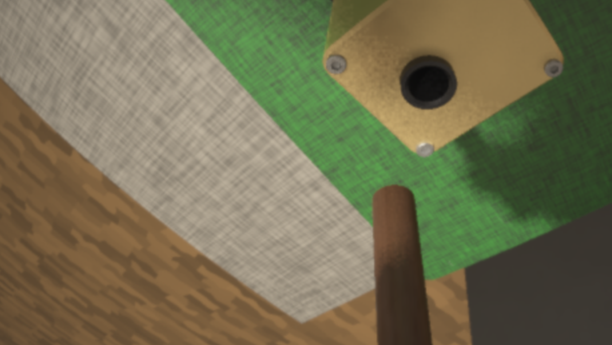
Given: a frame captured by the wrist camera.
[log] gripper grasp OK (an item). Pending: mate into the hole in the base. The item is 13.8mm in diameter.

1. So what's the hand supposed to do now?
Shift the item 17 mm right and 22 mm closer to the camera. Then guide it straight in.
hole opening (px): (429, 86)
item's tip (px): (393, 200)
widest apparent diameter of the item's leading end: 43 px
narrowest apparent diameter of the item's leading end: 30 px
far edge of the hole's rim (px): (430, 103)
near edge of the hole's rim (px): (427, 68)
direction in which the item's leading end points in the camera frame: [-0.07, -0.73, 0.68]
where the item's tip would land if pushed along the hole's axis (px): (389, 142)
